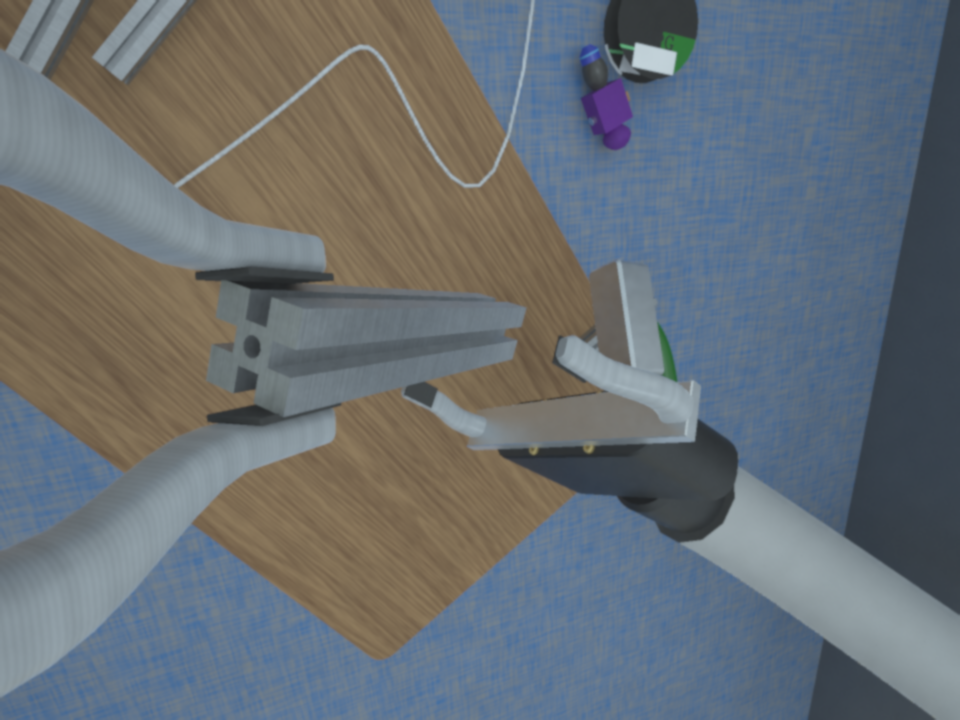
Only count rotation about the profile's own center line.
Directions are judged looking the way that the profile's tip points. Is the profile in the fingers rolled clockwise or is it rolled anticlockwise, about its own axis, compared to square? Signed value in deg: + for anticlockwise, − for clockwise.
-18.2
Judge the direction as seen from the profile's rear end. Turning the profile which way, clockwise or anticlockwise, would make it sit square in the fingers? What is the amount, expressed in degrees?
18.2° anticlockwise
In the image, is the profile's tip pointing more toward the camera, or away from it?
away
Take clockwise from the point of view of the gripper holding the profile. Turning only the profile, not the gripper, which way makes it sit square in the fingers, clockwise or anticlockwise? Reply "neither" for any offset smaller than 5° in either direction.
anticlockwise
